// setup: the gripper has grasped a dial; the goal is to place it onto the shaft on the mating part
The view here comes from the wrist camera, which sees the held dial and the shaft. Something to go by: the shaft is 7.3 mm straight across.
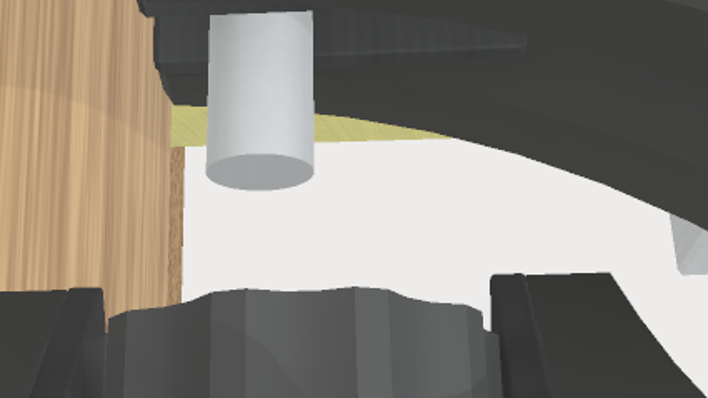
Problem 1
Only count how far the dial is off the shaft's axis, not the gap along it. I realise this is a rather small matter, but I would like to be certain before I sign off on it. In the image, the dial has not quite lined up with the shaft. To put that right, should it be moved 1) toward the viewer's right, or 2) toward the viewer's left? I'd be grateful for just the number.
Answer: 2
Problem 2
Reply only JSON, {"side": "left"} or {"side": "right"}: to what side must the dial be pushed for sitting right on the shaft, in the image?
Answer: {"side": "left"}
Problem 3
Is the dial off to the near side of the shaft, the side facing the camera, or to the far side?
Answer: far
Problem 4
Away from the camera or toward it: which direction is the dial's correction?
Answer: Toward the camera.
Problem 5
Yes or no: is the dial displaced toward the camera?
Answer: No
